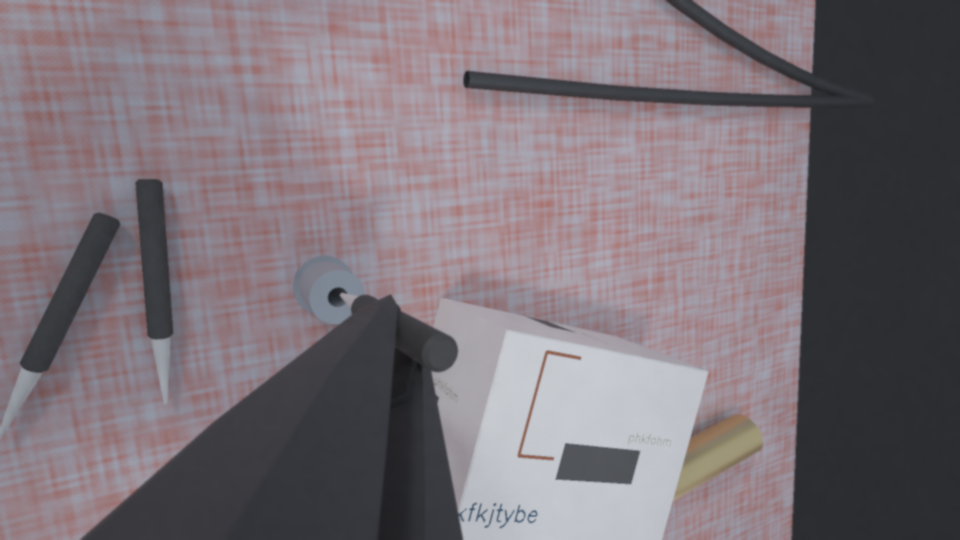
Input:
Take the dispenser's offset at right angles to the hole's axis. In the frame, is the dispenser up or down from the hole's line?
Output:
It's up from the line in the frame.
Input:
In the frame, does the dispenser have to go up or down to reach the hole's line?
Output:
It has to go down in the frame.
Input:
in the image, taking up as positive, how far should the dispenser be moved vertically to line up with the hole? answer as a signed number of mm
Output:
-4 mm
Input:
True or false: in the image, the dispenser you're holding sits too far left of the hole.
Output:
True
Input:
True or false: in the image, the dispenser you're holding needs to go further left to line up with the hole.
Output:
False
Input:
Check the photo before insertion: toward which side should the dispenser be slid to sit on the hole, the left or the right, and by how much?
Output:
The right, 2 mm
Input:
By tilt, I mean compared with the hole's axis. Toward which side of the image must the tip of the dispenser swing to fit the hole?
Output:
Right
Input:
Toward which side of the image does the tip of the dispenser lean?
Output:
Left
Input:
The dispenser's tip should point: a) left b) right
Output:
b
